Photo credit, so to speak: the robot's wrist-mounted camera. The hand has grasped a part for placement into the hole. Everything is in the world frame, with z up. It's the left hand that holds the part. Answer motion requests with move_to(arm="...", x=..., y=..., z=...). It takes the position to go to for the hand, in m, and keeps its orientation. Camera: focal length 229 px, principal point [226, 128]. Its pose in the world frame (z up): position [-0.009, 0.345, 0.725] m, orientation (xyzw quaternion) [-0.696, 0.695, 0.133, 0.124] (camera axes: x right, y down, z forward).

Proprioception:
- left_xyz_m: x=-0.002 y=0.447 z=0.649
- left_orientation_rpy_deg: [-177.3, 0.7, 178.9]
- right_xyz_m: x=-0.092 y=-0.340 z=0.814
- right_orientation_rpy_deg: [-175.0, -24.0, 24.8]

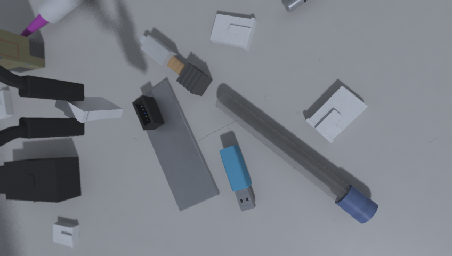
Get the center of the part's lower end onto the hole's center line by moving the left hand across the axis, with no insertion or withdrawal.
move_to(arm="left", x=-0.004, y=0.446, z=0.649)
